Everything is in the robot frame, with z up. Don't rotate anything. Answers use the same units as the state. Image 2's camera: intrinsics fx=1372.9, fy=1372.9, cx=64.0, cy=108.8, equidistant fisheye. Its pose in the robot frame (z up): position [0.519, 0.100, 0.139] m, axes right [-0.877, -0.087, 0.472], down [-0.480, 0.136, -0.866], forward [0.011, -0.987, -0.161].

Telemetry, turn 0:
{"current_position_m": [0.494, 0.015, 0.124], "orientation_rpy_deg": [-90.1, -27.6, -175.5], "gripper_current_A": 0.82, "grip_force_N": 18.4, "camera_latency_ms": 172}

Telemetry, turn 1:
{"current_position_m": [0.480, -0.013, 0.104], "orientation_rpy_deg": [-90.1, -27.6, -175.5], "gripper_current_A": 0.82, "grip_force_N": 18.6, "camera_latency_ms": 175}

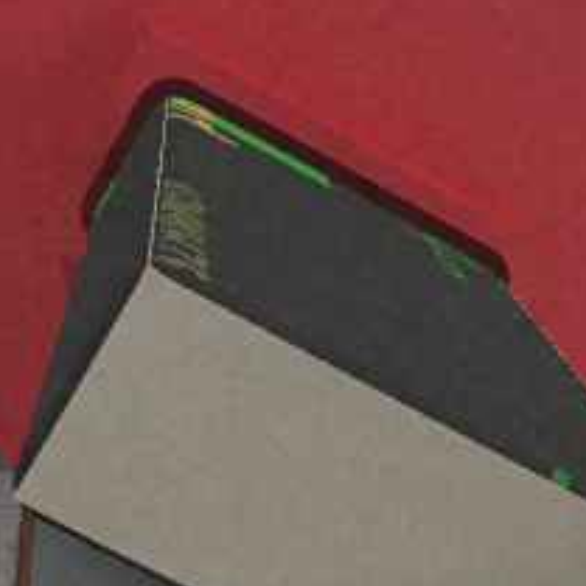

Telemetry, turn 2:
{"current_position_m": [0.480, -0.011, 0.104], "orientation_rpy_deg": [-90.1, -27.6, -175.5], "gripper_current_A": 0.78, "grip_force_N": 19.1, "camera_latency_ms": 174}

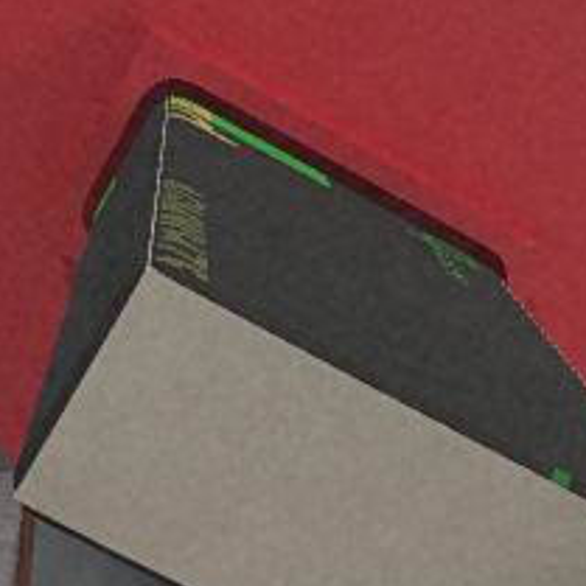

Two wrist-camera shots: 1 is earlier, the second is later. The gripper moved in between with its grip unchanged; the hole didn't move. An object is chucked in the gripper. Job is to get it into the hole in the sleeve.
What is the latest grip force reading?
19.1 N
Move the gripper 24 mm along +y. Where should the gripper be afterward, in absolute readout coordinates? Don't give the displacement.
[0.480, 0.013, 0.104]
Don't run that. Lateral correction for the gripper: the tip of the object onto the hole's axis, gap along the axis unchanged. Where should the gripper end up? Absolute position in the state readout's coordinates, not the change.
[0.480, -0.011, 0.104]
